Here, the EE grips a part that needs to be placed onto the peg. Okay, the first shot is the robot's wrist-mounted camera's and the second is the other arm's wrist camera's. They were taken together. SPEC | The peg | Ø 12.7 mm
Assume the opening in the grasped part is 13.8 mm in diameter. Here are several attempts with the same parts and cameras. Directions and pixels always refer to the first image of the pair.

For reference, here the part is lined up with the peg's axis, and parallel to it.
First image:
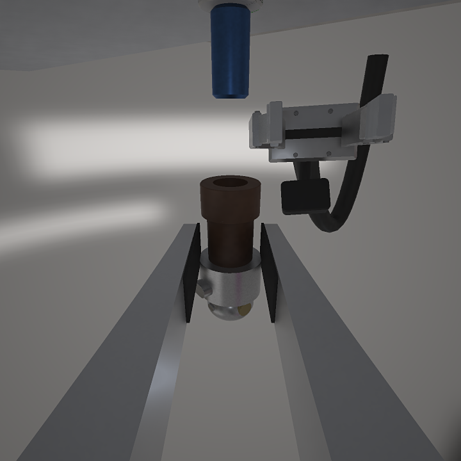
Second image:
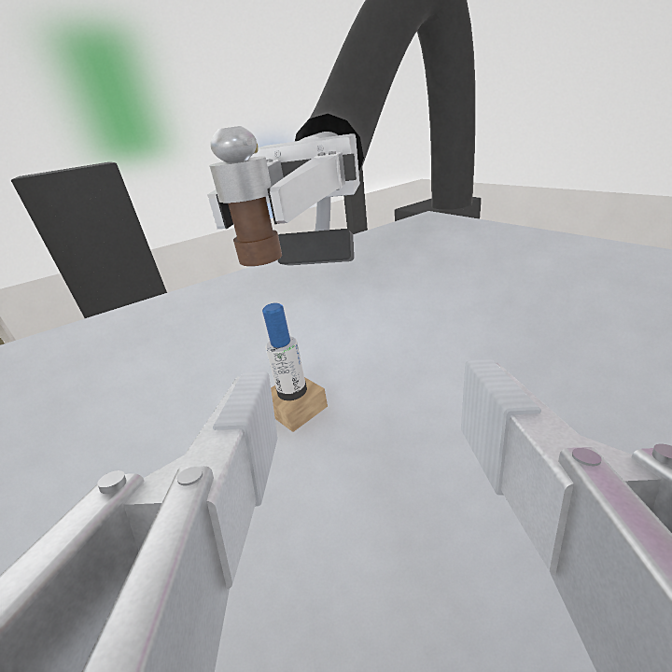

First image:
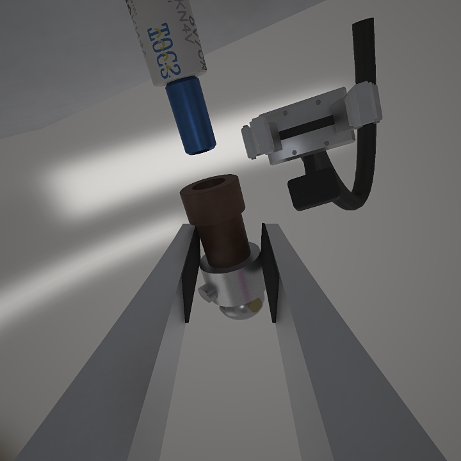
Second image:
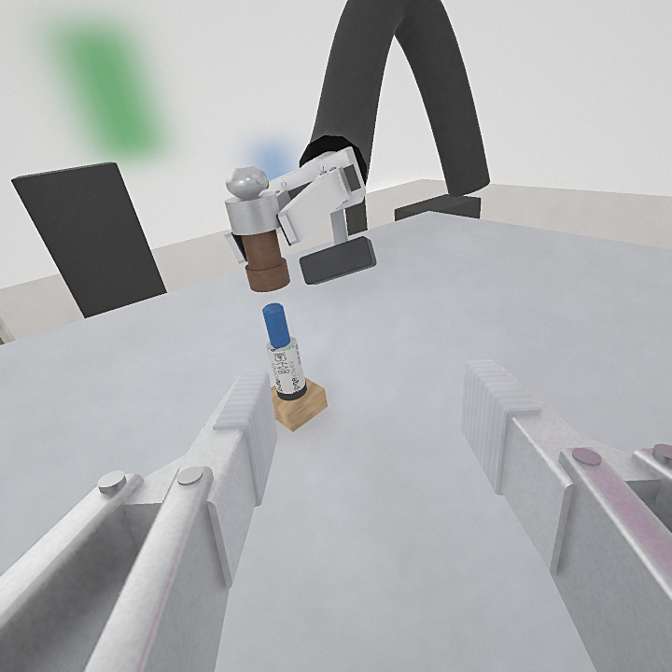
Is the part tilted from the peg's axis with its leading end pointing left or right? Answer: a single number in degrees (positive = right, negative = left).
1
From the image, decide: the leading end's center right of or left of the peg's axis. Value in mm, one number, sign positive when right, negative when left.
-1.1
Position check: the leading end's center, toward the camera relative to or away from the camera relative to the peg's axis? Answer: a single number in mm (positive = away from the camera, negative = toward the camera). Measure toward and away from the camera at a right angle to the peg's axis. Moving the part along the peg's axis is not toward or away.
-5.8

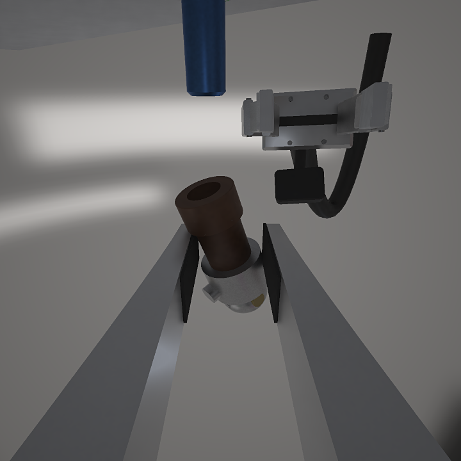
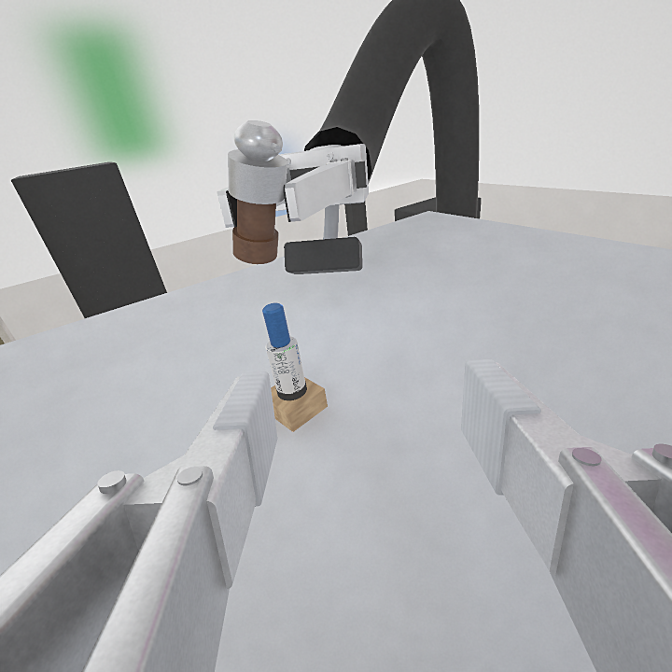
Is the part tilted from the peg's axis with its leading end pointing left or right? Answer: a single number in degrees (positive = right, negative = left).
-18
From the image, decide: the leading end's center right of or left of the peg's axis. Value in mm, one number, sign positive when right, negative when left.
-2.3
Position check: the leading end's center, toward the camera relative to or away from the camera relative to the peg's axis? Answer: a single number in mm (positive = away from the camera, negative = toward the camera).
0.6
